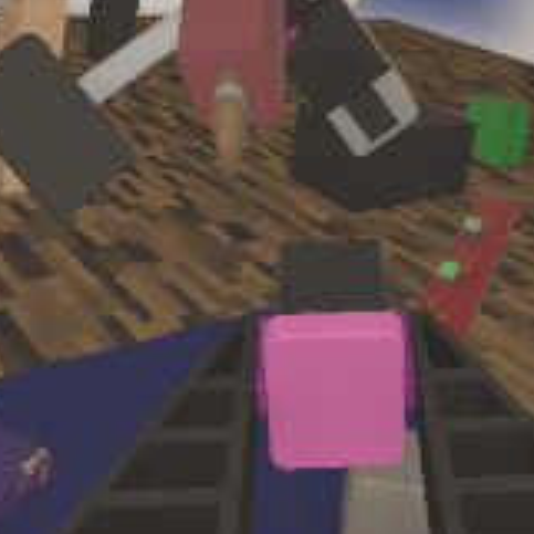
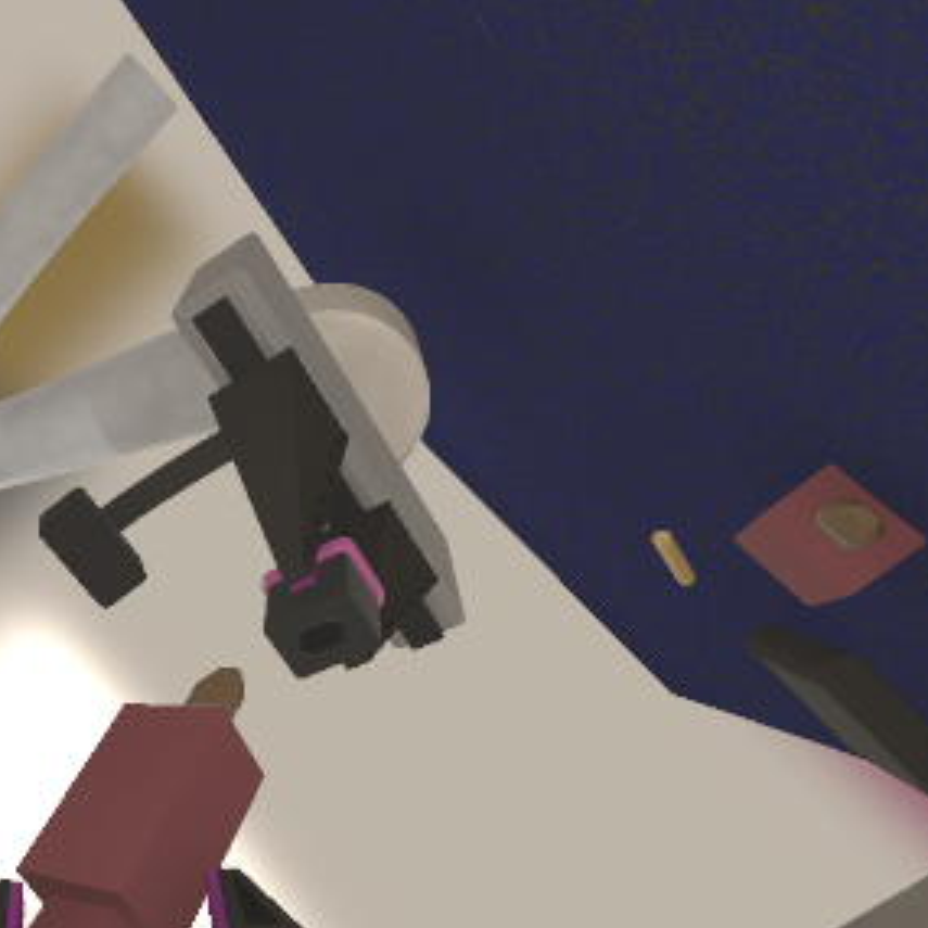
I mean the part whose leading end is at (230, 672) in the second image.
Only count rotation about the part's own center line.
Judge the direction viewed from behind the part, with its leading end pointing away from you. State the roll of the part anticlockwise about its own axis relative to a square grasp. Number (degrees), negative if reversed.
+31
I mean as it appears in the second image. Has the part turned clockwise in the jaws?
no
